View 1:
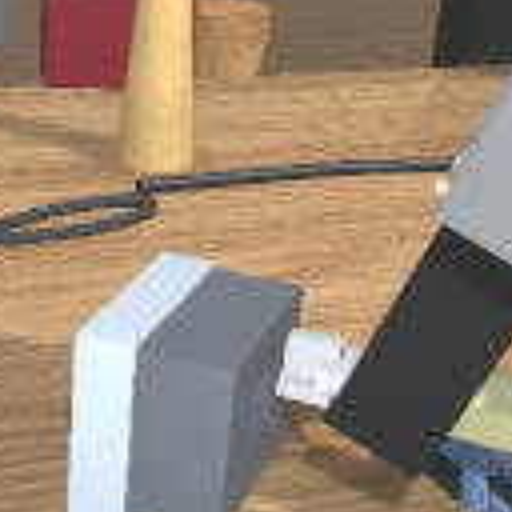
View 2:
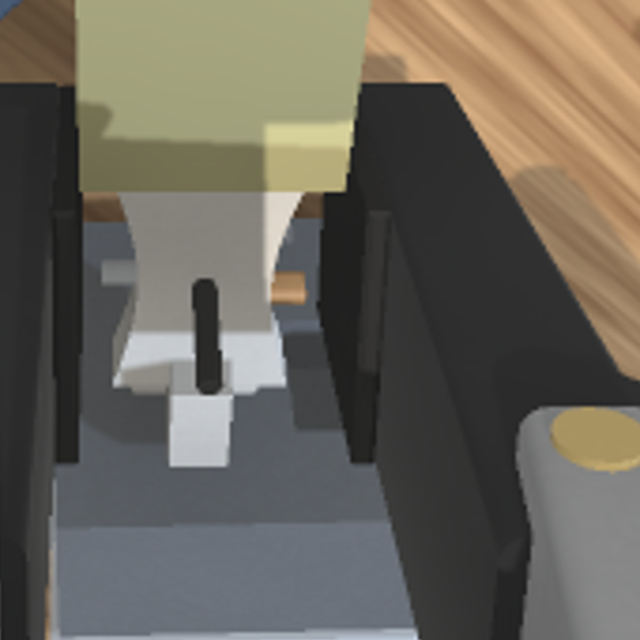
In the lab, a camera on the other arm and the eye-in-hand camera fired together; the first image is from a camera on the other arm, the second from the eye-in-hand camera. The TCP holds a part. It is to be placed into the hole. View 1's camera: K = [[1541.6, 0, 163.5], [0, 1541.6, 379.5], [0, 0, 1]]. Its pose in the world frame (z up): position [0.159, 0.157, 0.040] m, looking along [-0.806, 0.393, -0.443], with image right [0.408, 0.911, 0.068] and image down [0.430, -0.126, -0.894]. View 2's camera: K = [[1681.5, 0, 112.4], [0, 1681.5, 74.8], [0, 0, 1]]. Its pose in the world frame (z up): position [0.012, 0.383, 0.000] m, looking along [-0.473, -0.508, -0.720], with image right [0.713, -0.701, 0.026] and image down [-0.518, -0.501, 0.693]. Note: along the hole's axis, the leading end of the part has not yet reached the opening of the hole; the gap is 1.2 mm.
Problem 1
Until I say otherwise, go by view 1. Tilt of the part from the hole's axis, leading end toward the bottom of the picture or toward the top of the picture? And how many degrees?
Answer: up, 1°

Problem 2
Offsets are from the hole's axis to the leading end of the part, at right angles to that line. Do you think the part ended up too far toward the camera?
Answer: No

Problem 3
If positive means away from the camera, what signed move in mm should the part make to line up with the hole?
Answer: -8.0 mm

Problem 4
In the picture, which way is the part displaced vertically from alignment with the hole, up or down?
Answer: Up

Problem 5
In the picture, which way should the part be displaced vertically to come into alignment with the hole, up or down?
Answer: Down
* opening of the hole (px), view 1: (261, 403)
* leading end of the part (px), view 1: (287, 357)
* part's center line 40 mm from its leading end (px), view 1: (500, 408)
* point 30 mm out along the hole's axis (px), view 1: (423, 439)
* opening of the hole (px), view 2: (320, 374)
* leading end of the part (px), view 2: (195, 414)
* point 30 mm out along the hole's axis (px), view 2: (355, 134)
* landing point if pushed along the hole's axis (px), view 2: (194, 422)
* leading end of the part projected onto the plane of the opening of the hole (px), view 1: (281, 356)
